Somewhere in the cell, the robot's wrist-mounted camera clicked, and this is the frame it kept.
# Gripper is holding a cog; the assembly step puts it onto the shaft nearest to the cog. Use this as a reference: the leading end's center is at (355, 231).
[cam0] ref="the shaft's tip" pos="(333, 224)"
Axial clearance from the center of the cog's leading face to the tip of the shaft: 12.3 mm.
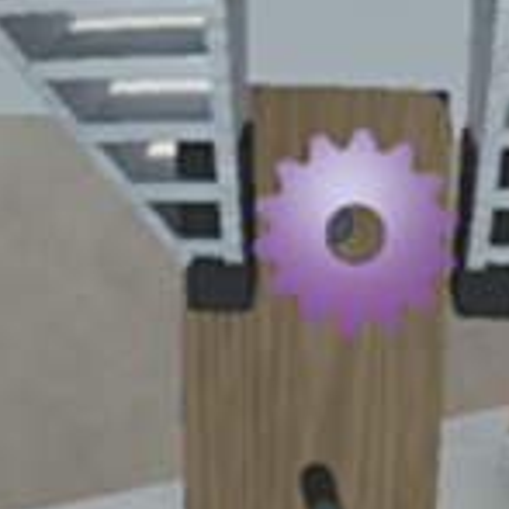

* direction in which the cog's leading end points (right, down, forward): [0.05, -0.20, 0.98]
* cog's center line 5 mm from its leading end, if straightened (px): (359, 233)
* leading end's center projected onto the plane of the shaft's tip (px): (345, 227)

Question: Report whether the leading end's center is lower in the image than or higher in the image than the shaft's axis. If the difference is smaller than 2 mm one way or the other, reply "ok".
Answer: ok

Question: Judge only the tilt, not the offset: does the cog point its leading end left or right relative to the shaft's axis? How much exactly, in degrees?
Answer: right, 6.7 degrees

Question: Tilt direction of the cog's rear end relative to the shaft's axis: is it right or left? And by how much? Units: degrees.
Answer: left, 6.7 degrees
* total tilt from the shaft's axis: 6.7 degrees
